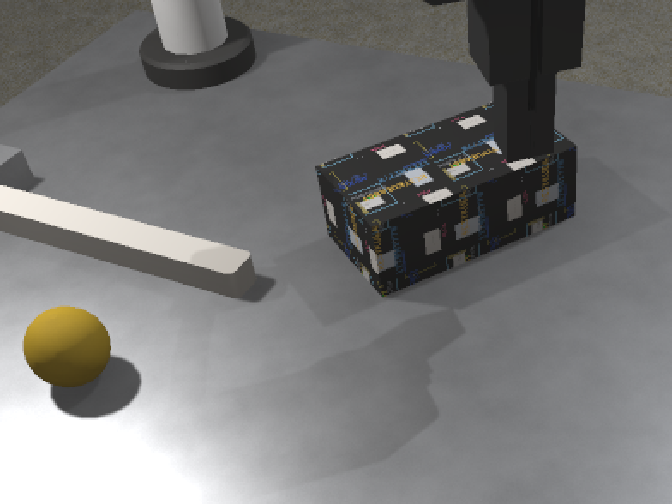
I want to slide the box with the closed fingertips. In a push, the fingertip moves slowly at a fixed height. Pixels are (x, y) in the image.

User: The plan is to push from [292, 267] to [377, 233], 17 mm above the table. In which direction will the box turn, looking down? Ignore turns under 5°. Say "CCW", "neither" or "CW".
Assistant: neither
